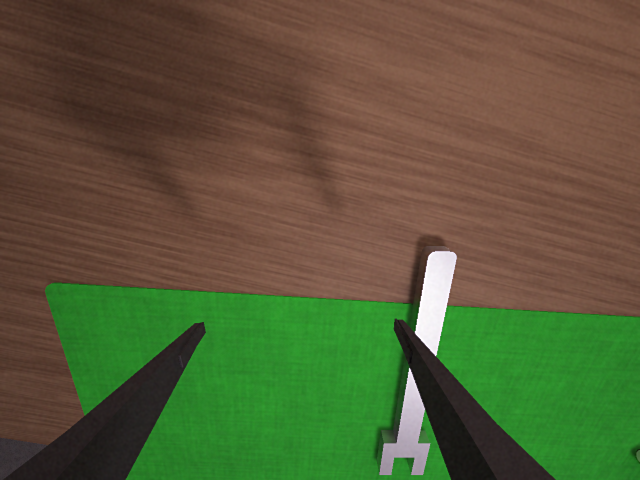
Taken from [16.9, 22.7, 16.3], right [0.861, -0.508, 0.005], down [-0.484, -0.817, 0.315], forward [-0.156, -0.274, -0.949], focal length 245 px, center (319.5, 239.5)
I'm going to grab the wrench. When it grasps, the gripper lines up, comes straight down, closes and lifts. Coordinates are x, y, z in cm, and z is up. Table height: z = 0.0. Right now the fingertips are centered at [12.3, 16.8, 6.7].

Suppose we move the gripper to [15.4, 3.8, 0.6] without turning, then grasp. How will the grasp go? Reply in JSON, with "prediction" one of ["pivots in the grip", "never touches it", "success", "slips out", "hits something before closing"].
{"prediction": "success"}

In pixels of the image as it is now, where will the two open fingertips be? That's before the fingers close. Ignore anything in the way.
[366, 376] and [472, 374]

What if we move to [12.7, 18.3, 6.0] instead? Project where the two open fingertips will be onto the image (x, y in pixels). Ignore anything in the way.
[197, 291] and [383, 287]

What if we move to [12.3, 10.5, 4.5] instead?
[285, 377] and [427, 375]

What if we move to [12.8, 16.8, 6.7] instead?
[213, 322] and [403, 319]

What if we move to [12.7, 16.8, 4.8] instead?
[226, 300] and [389, 297]

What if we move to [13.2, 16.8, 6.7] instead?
[220, 318] and [411, 315]

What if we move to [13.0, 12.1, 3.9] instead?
[281, 347] and [422, 345]

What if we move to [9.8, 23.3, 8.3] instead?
[8, 253] and [261, 249]

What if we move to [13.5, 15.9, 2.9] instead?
[255, 288] and [397, 286]
